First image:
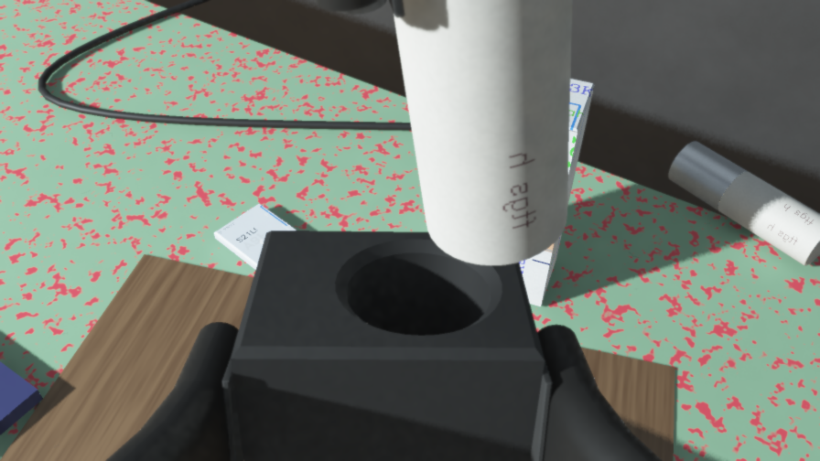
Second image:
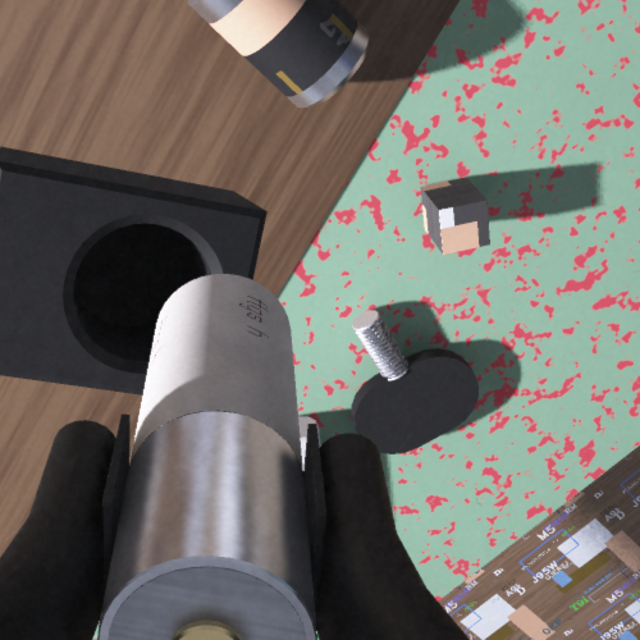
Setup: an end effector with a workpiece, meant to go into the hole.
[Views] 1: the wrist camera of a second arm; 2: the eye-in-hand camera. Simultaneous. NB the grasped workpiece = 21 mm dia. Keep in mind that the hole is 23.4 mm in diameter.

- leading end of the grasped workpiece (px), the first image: (495, 216)
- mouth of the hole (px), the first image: (418, 282)
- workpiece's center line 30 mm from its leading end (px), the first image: (484, 39)
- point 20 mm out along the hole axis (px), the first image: (422, 171)
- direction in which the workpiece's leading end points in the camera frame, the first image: [0.13, 0.71, 0.69]
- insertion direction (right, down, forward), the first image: [-0.02, 0.86, 0.51]
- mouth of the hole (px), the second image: (145, 295)
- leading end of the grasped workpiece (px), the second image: (223, 335)
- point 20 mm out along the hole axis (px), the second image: (160, 323)
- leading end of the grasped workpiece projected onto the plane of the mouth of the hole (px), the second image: (209, 315)
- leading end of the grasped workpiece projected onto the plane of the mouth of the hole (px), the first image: (489, 289)

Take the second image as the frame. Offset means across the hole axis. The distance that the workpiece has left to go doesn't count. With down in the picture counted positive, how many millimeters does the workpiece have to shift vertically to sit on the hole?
-4.0 mm

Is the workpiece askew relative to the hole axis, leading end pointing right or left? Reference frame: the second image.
right

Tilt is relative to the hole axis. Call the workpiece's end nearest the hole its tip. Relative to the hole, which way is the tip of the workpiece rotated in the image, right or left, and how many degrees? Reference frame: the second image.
Right, 11.3 degrees

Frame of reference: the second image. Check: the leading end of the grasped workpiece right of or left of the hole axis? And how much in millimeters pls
right, 10.6 mm

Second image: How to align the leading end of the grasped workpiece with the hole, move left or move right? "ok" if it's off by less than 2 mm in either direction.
left

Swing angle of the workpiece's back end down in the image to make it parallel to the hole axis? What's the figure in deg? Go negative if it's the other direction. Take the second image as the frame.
-10.8

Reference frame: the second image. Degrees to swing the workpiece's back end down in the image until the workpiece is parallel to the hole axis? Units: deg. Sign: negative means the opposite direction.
-10.8
